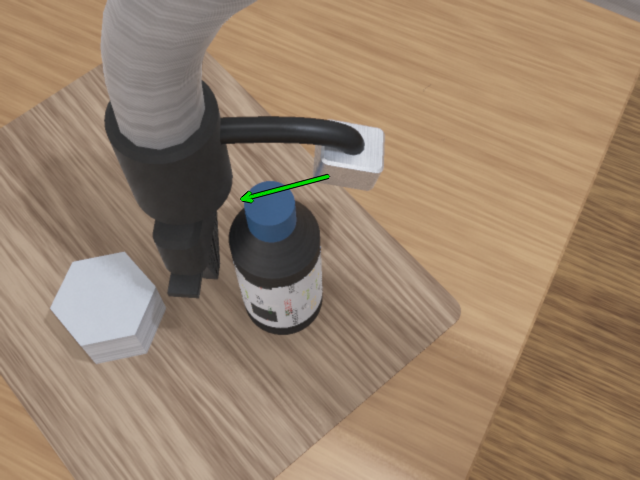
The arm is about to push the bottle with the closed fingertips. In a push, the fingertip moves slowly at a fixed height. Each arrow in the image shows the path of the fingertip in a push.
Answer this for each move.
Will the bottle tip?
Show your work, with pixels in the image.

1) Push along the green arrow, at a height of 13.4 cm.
Center of mass: (278, 263)
Path: (327, 176) to (242, 198)
The push is 13.4 cm up, and the edge of the base is 2.7 cm past the center of mass.
Tipping takes table friction over about 0.2, and most tables have more.
Answer: Yes
